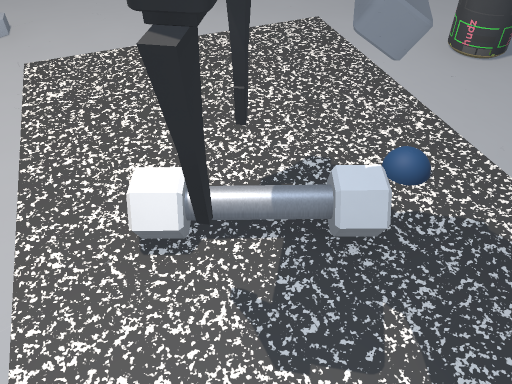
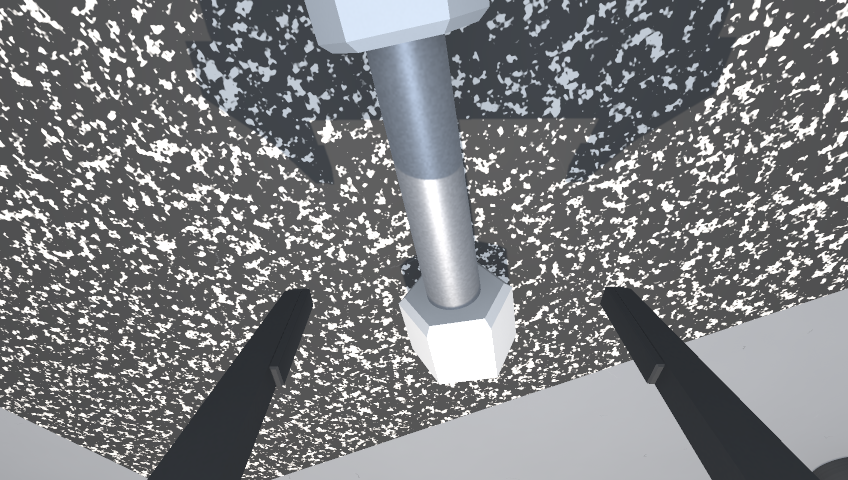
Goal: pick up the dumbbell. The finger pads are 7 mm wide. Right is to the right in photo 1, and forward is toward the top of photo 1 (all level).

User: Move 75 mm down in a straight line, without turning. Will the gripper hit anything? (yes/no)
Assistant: yes
